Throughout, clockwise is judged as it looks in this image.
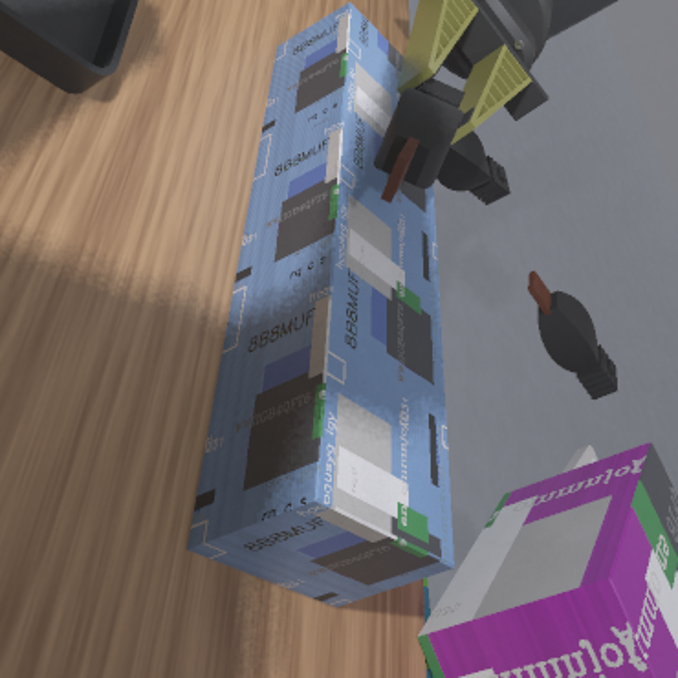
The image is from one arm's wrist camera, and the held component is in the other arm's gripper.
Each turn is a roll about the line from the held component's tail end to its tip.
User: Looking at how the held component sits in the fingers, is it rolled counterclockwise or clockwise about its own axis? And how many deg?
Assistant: counterclockwise, 30°
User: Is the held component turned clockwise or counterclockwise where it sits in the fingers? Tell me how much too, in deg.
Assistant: counterclockwise, 30°
